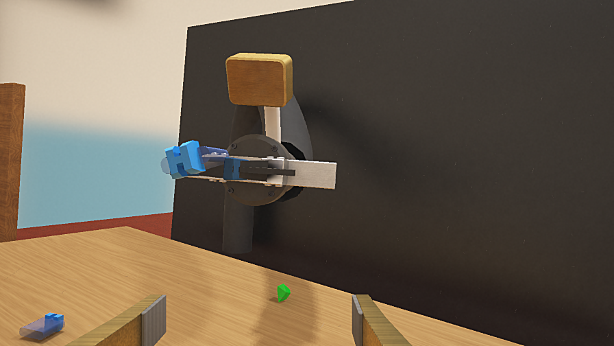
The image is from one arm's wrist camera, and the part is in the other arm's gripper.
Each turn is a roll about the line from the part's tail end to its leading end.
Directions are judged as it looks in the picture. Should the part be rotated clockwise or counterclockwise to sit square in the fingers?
clockwise
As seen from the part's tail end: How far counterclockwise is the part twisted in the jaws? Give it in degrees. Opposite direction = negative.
-20
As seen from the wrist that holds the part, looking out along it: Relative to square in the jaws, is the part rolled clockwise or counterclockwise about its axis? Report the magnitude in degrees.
20 deg clockwise
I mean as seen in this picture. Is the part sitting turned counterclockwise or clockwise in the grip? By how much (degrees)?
20 deg counterclockwise
